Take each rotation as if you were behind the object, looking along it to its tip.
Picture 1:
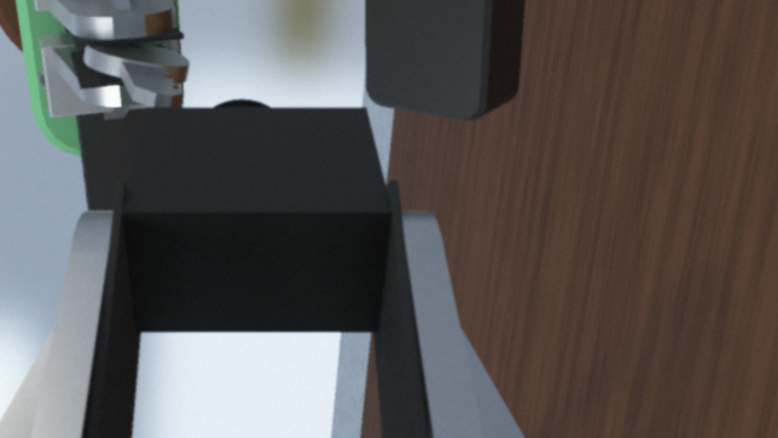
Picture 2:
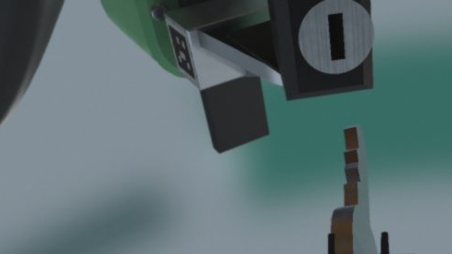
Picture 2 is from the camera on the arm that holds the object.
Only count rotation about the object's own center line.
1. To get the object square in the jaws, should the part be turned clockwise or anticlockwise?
clockwise

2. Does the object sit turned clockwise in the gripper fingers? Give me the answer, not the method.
no
